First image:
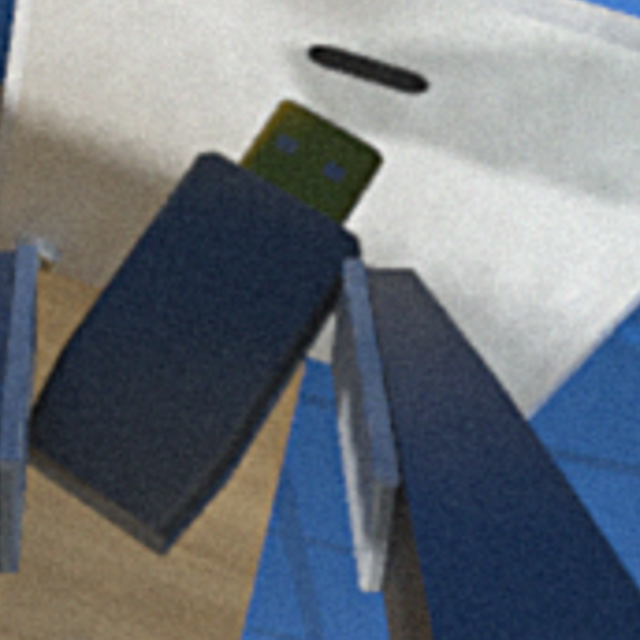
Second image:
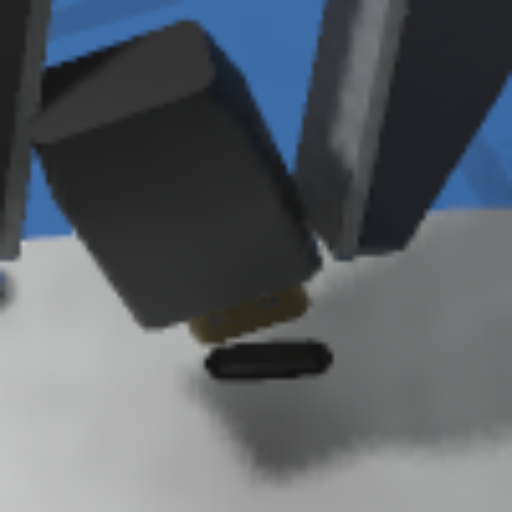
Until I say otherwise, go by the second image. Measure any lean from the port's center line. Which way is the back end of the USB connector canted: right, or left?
It's canted left.
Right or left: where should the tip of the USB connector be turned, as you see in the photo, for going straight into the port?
left
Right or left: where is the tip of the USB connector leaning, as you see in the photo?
right
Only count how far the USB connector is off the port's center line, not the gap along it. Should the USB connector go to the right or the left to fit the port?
It should go to the right.
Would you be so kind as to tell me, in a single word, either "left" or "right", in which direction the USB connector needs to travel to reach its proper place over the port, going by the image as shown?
right
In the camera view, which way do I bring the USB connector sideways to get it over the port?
To the right
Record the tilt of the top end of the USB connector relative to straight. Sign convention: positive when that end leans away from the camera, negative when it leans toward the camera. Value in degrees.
-7.8°
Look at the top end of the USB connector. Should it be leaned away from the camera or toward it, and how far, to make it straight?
Away from the camera, 7.8 degrees
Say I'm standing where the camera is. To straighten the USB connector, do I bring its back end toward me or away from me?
Away
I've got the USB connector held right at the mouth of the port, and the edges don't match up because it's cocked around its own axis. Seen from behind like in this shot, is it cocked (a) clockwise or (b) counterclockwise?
b
